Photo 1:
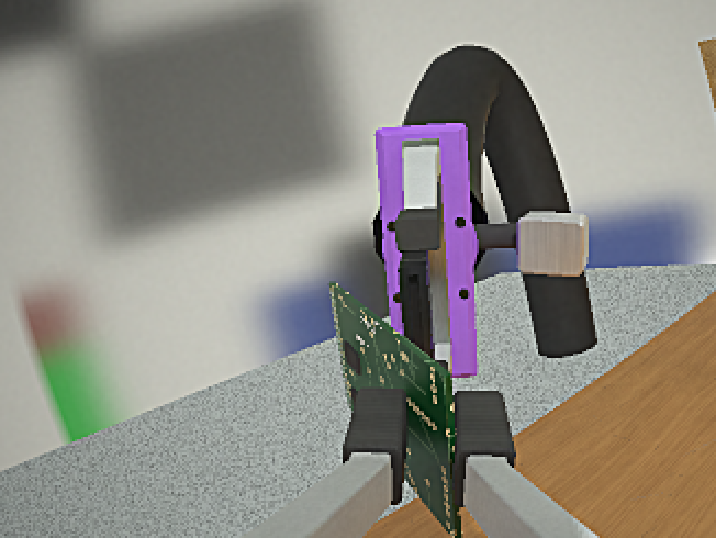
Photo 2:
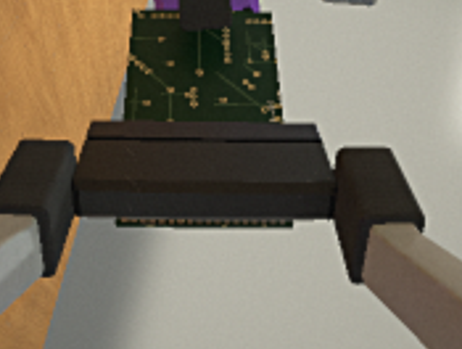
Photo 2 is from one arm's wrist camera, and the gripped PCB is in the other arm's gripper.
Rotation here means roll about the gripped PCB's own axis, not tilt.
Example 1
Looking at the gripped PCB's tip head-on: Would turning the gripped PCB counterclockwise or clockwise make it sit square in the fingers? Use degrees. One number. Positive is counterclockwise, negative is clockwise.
7
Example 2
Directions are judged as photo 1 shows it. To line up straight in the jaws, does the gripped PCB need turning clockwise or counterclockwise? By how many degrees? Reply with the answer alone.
clockwise, 7°
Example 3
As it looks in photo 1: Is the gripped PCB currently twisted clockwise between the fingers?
no
